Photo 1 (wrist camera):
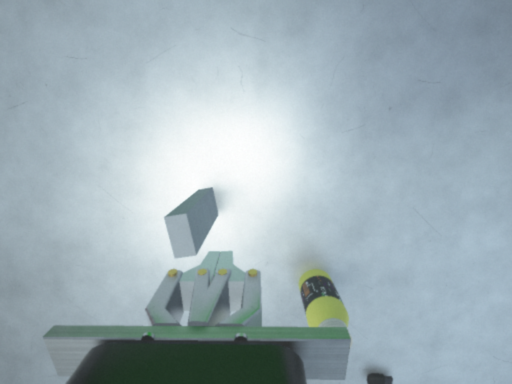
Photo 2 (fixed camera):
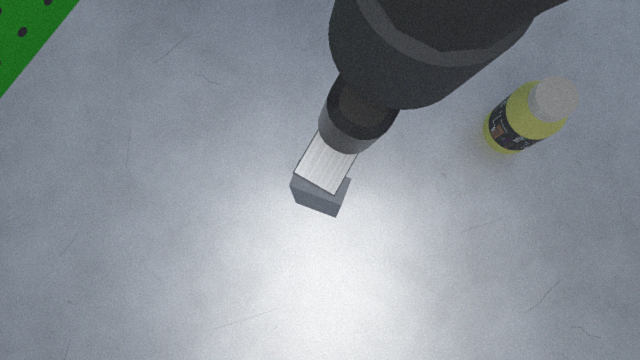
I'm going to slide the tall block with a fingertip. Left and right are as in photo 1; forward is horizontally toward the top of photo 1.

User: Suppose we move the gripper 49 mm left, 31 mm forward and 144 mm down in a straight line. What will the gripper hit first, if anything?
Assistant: The tall block
